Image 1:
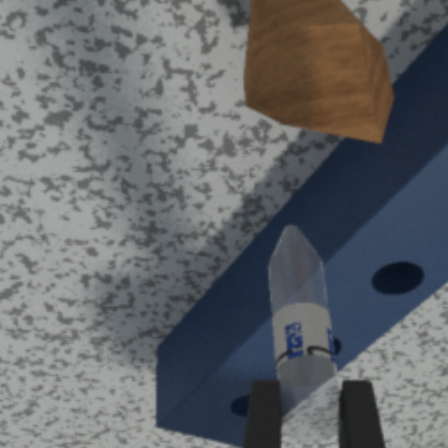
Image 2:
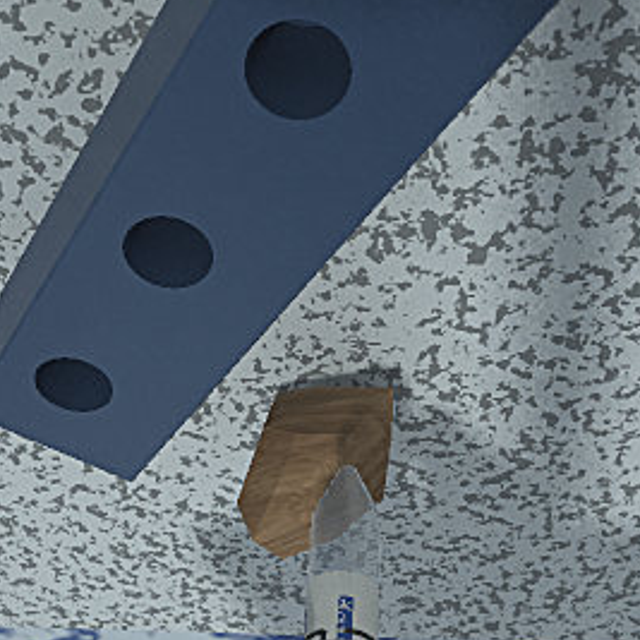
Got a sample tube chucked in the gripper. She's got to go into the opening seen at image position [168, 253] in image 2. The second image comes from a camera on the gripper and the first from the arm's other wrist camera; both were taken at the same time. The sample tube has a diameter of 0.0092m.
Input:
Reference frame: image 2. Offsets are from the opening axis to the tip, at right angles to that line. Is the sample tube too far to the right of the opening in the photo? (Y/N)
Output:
Y
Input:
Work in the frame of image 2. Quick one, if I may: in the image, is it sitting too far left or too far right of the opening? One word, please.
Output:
right
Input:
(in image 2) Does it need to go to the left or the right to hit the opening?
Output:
left
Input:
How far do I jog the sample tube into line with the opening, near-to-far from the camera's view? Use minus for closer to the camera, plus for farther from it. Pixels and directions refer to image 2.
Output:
-25.6 mm
